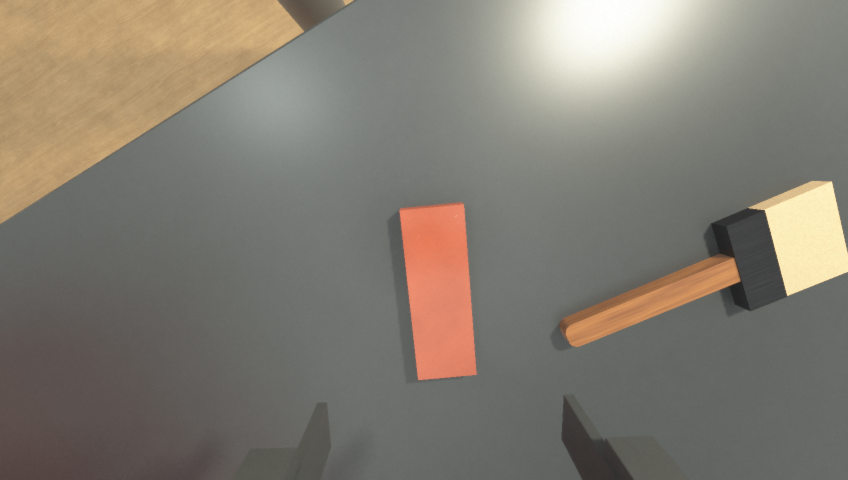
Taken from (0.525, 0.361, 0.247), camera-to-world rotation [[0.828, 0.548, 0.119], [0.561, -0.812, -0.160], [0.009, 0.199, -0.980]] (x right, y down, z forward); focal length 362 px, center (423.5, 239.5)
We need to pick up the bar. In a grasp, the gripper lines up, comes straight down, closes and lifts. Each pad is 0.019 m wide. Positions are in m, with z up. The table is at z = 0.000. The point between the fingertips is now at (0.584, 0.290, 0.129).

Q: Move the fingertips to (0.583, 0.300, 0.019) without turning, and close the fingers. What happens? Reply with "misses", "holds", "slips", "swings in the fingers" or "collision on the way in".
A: misses

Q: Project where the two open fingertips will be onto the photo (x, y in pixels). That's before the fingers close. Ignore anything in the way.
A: (378, 296) and (507, 292)

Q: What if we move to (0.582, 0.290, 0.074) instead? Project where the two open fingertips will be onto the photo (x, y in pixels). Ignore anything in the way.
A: (352, 347) and (518, 342)

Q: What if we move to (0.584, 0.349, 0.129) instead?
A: (419, 298) and (668, 290)

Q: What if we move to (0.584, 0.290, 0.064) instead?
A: (359, 340) and (516, 335)

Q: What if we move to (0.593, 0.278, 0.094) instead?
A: (352, 399) and (534, 393)
